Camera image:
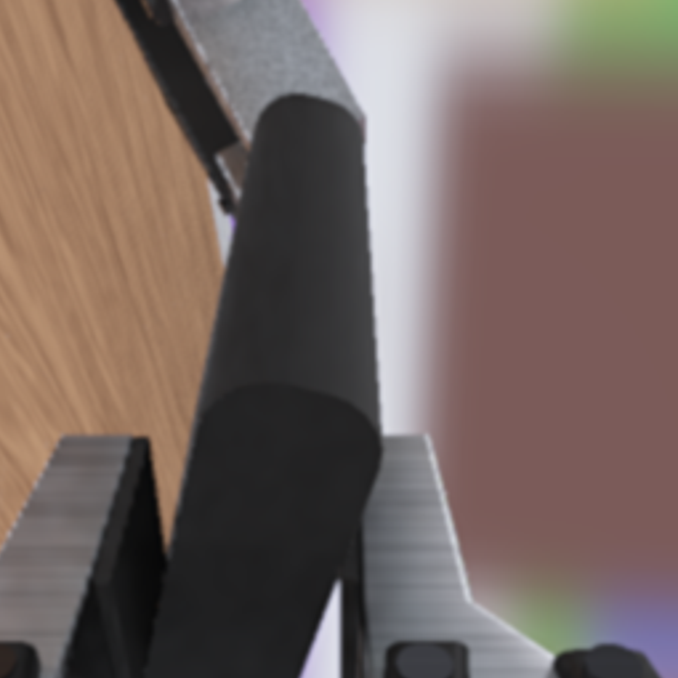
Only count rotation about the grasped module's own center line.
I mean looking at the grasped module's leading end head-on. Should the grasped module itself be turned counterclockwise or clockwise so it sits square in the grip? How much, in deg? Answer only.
Clockwise, 15°
